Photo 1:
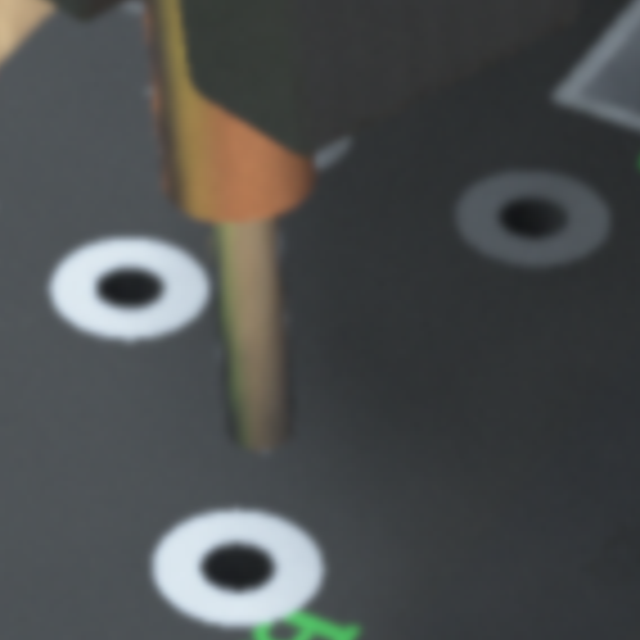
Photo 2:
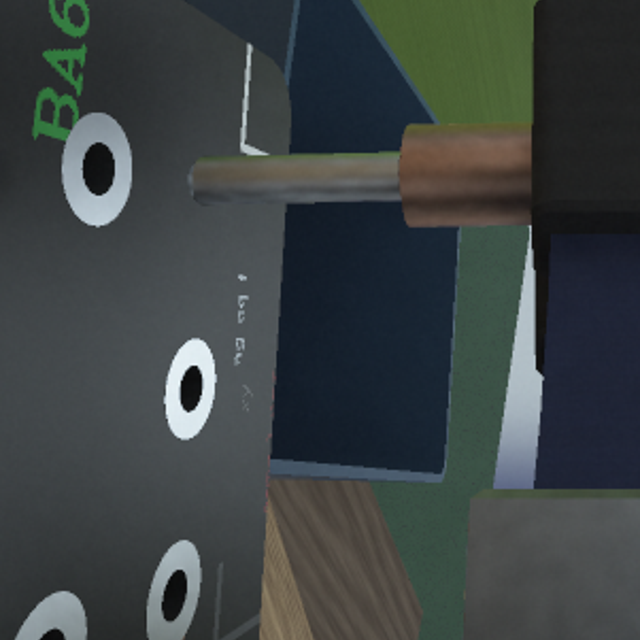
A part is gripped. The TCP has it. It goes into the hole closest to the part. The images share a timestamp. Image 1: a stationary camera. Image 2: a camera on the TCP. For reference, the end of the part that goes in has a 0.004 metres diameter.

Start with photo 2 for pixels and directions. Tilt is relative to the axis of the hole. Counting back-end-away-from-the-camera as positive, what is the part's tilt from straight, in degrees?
6 degrees

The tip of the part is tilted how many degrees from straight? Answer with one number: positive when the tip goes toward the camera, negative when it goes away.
+6°

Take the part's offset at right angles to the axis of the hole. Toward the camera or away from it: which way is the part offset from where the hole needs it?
Toward

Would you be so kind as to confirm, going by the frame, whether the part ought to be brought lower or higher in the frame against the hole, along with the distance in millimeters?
Higher, 1.2 mm

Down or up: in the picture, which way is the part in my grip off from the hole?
down
